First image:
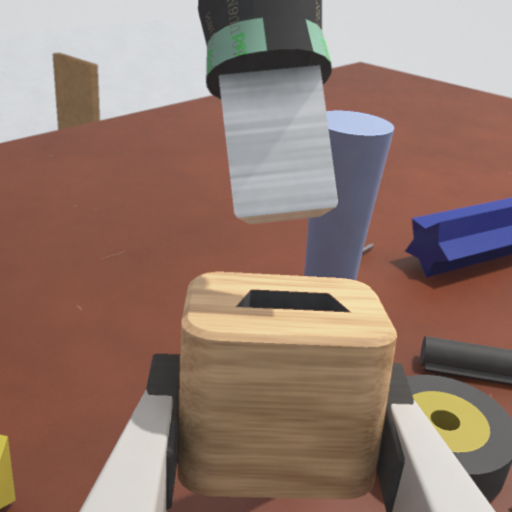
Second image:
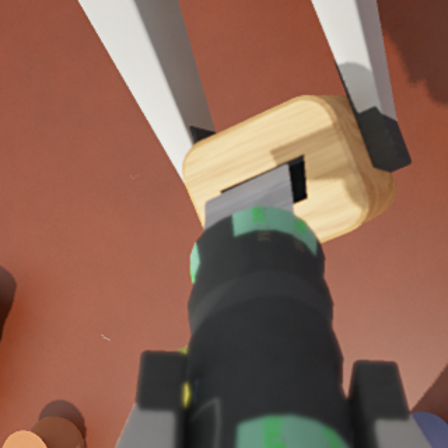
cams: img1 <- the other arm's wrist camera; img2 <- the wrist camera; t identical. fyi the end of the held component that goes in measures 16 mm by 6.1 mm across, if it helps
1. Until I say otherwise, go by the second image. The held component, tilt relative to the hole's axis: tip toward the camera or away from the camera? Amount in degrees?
away, 13°

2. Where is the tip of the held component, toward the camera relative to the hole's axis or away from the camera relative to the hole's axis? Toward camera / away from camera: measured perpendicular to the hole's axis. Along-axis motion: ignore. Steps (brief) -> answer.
The second image: tip at [253, 195], hole at [268, 192]
The first image: tip at [286, 216], hole at [292, 300]
Let g be the gap along the axis, d the offset away from the second image's camera, and s the offset downward in the second image
s ≈ -0.3 mm
In the second image it looks 2.7 mm out along the axis: 0.33 g + 0.94 d = 2.7
In the first image it looks 13.0 mm out along the axis: 0.93 g + 0.01 d + 0.38 s = 13.0
Solving: g = 14.1 mm, d = -2.1 mm
=> toward
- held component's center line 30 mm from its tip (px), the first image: [264, 37]
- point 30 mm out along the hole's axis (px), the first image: [308, 114]
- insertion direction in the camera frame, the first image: [-0.08, 0.94, 0.34]
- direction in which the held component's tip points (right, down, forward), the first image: [0.12, 0.98, -0.13]
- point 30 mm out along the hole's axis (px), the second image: [209, 211]
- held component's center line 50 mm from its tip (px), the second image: [264, 375]
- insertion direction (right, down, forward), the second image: [0.31, -0.14, 0.94]
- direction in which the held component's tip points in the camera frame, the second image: [-0.05, -0.50, 0.87]
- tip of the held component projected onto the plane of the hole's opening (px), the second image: [278, 187]
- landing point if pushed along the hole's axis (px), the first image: [279, 299]
